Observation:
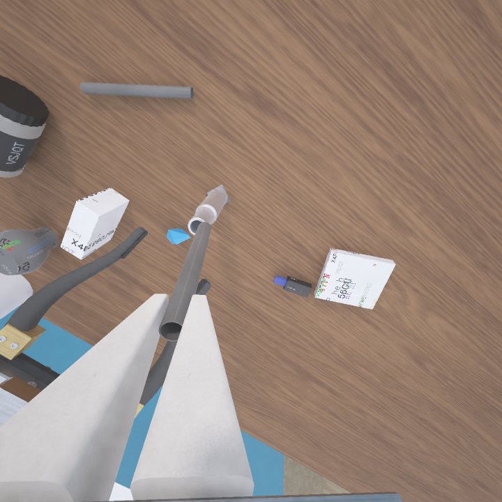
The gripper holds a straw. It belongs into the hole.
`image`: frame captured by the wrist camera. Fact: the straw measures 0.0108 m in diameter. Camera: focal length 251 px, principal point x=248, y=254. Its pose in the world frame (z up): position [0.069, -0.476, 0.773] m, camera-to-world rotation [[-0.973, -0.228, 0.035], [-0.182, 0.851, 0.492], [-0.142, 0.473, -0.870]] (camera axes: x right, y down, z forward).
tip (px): x=204, y=228
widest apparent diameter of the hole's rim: 15 px
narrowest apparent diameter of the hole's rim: 13 px
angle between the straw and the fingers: 0°
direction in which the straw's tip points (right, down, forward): [-0.05, -0.44, 0.90]
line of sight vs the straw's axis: 21°
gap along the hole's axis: 0.7 mm
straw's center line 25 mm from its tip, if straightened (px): x=197, y=239
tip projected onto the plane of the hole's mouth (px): x=204, y=227
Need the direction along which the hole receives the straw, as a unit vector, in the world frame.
[0.08, 0.06, -1.00]
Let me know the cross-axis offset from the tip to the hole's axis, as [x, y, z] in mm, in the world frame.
[6.2, 0.8, 0.5]
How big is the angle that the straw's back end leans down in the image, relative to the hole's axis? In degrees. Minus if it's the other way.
0
